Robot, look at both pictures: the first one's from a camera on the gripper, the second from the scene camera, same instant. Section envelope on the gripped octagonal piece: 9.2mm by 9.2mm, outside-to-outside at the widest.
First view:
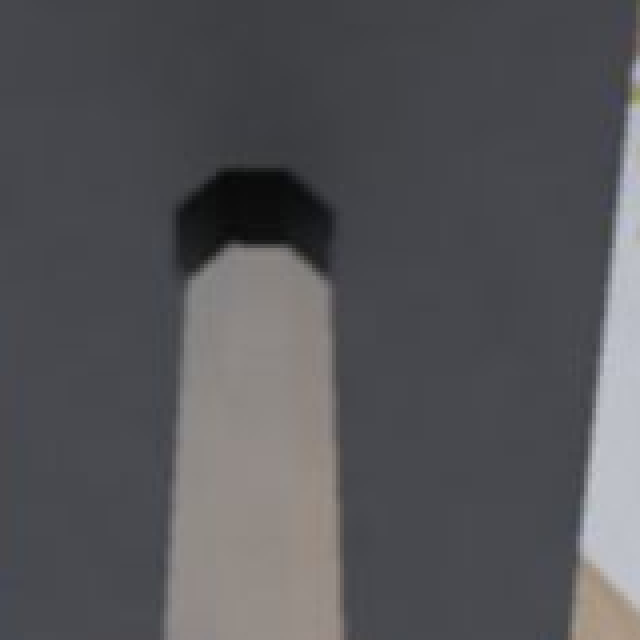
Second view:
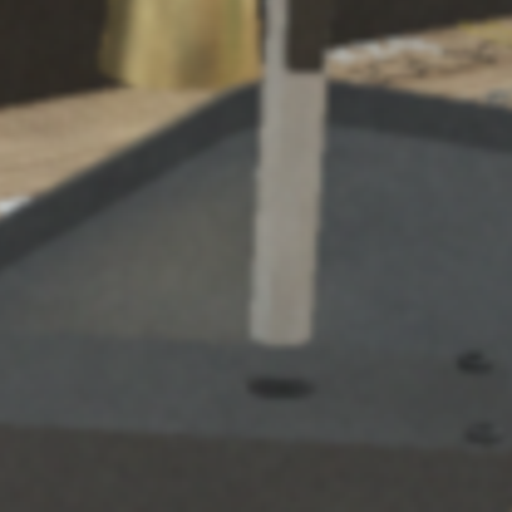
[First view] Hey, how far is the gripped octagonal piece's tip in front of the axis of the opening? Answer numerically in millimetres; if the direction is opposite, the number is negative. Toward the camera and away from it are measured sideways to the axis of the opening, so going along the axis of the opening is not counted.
-0.4
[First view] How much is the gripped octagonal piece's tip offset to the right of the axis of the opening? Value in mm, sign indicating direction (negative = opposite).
0.4
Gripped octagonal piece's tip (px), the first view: (258, 310)
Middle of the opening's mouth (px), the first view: (253, 242)
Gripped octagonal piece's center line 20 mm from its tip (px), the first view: (255, 478)
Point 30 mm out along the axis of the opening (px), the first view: (248, 484)
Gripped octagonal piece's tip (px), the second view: (280, 334)
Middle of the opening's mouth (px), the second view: (279, 386)
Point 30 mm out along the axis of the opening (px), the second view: (291, 201)
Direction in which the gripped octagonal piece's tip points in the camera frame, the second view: [-0.05, 0.90, 0.42]
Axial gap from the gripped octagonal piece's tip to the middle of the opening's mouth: 8.6 mm
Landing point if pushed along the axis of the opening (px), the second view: (276, 386)
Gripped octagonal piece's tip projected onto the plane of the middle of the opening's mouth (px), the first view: (259, 248)
